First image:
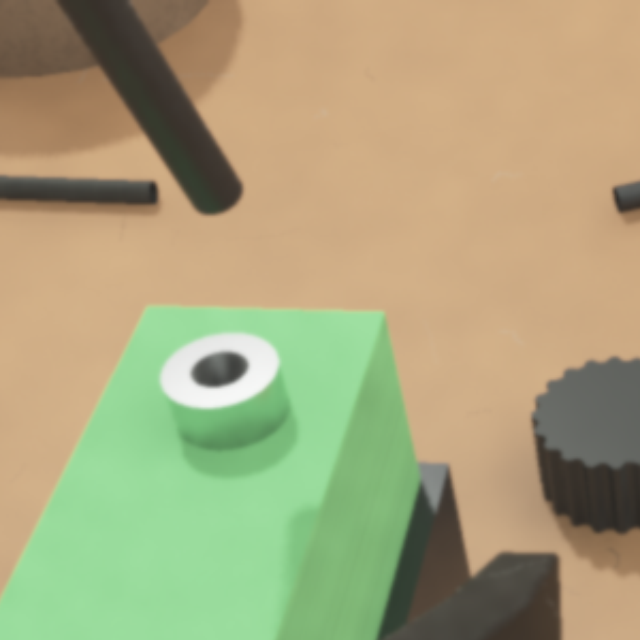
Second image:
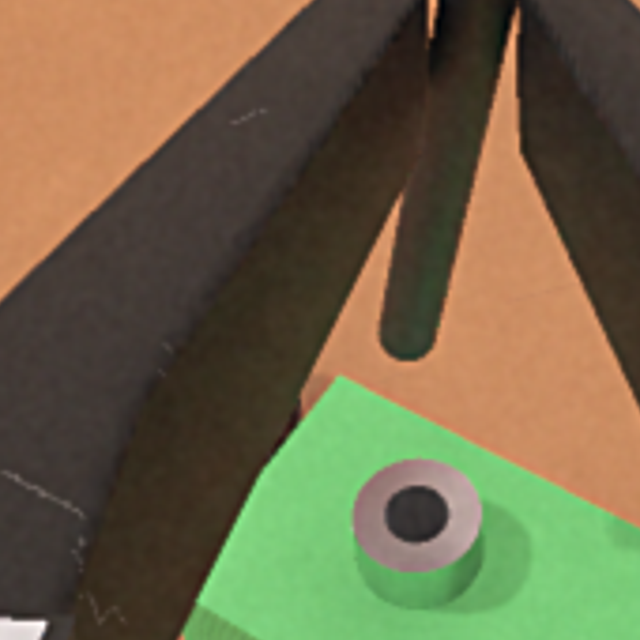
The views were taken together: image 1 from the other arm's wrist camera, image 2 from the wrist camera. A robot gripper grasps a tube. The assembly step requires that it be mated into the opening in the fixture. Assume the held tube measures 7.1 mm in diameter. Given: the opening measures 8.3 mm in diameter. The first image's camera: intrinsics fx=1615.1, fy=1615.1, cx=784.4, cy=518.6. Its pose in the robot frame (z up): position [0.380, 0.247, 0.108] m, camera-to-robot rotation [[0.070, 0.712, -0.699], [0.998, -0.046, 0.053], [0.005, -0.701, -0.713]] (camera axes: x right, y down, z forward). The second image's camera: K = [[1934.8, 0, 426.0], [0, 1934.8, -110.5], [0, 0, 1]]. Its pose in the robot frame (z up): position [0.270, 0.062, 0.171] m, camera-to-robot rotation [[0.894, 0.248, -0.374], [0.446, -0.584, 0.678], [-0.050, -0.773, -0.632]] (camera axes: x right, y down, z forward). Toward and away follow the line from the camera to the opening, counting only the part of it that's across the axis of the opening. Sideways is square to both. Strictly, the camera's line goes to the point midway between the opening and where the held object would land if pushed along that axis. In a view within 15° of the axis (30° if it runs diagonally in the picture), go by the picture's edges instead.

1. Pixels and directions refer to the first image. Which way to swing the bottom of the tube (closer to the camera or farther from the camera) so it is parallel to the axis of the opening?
closer
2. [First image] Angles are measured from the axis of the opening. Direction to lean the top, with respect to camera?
Away from the camera.
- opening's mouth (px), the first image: (219, 369)
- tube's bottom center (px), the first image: (217, 194)
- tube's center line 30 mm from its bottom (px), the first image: (106, 21)
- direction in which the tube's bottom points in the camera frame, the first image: [0.13, 0.50, 0.86]
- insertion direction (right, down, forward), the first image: [-0.01, 0.70, 0.71]
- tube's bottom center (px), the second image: (407, 333)
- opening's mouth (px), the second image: (416, 514)
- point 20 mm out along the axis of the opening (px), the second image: (407, 418)
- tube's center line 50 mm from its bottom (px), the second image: (451, 123)
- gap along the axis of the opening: 27.6 mm
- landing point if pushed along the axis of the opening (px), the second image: (419, 469)
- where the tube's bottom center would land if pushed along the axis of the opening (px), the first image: (264, 356)
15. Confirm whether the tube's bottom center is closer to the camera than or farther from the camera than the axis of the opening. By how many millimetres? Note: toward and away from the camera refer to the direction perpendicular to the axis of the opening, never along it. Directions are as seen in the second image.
farther, 6.4 mm
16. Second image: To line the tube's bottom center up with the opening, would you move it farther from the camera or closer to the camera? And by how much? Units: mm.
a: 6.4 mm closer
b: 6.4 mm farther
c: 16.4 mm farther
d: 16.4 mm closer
a
